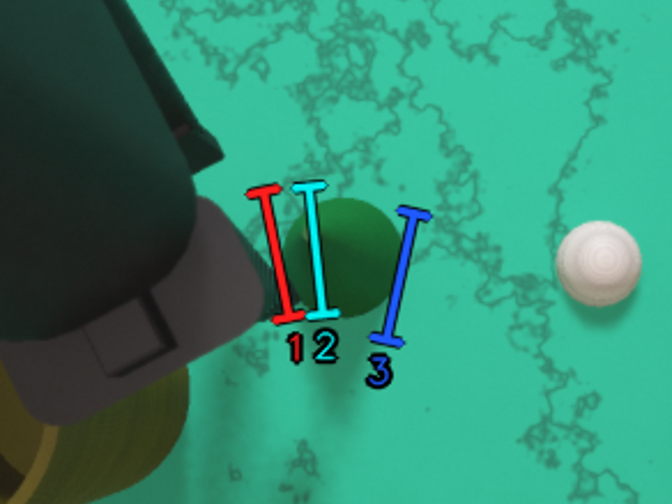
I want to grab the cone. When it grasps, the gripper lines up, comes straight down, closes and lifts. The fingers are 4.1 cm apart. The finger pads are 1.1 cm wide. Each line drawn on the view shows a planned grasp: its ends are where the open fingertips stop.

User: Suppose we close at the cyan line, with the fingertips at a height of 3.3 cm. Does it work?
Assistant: Yes
